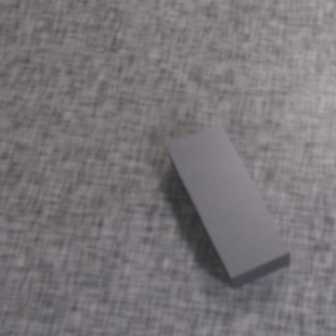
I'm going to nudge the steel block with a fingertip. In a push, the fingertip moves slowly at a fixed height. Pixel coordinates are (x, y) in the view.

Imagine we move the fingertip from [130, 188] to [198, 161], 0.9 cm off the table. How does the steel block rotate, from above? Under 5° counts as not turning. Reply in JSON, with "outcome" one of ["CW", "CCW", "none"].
{"outcome": "CW"}
